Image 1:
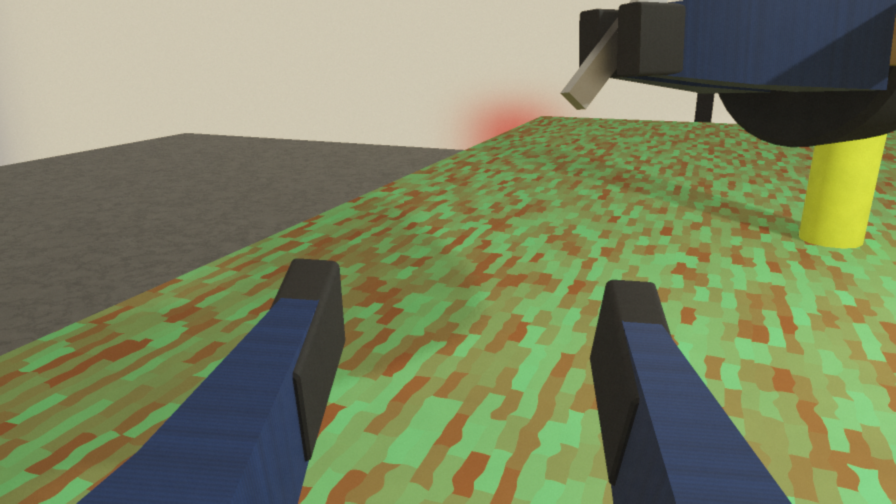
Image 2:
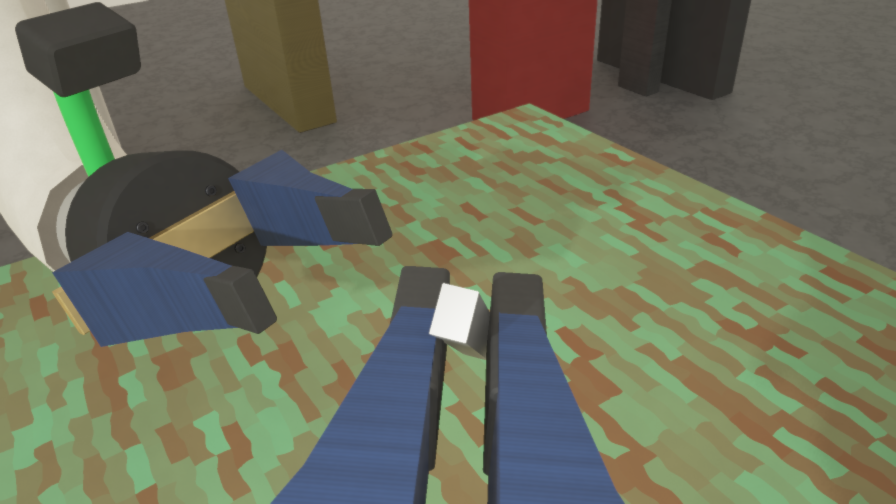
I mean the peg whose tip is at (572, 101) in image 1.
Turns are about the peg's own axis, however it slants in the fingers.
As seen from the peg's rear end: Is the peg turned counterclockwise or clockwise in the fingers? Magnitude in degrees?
clockwise, 11°
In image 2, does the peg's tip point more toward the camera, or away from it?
away
